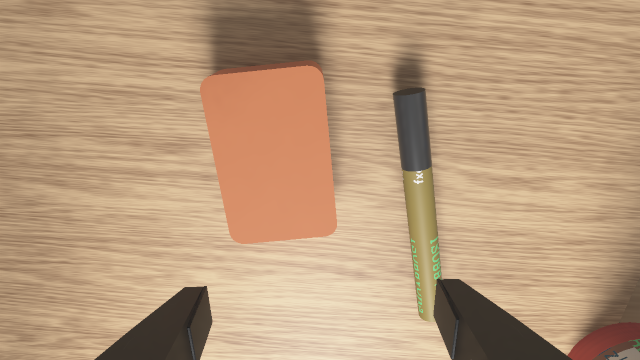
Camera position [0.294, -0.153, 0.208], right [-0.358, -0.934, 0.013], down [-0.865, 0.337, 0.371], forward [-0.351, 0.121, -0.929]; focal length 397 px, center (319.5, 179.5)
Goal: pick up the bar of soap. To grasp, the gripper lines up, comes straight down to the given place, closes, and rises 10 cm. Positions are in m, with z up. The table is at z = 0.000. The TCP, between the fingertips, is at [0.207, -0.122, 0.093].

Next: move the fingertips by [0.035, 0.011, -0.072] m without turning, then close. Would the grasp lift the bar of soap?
Yes.

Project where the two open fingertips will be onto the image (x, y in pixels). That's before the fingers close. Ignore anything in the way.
[192, 161] and [353, 156]
